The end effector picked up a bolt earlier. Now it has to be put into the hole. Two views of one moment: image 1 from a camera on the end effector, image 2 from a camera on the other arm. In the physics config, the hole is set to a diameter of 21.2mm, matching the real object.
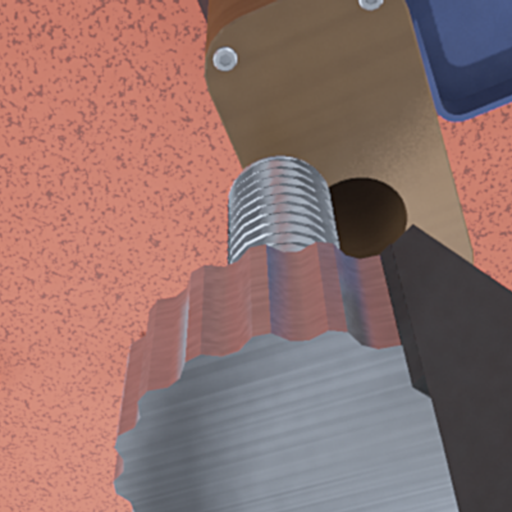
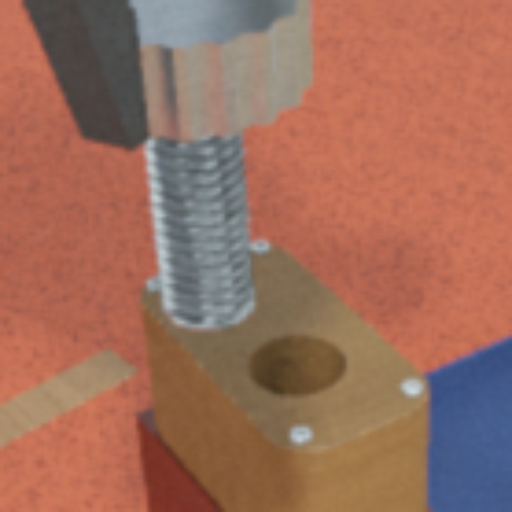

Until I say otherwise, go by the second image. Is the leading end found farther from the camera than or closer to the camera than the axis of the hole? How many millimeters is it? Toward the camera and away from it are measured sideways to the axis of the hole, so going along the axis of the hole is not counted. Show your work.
The second image: leading end at [209, 305], hole at [297, 365]
The first image: leading end at [278, 200], hole at [355, 223]
Let g be the gap along the axis, d the offset away from the second image's camera, and s the offset to the right in the second image
s ≈ -17.9 mm
In the second image it looks 13.6 mm out along the axis: 0.79 g + 0.62 d + 0.02 s = 13.6
In the first image it looks -7.7 mm out along the axis: 0.52 g - 0.8 d + 0.31 s = -7.7
Solving: g = 10.3 mm, d = 9.4 mm
=> Farther, 9.4 mm
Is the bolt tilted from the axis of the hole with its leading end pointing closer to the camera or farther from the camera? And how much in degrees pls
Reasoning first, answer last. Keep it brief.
Leading end at [209, 305]
50 mm back along its center line: [190, 96]
If it were straight, that would be at [190, 96]
The difference has a component of 0.0 px closer to the camera
At about 2.52 px/mm, that's 0.0 / 2.52 = 0.0 mm
Its back end leans asin(0.0 / 50) = 0° that way
=> 0°
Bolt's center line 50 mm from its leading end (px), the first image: [291, 368]
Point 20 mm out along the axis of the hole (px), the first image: [367, 277]
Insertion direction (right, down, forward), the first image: [0.02, -0.65, 0.76]
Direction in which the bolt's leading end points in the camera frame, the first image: [0.02, -0.65, 0.76]
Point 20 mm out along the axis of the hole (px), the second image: [293, 289]
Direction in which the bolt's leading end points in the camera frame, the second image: [-0.01, 0.76, 0.65]
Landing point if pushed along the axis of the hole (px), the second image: [212, 343]
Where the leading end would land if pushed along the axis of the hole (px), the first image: [276, 175]
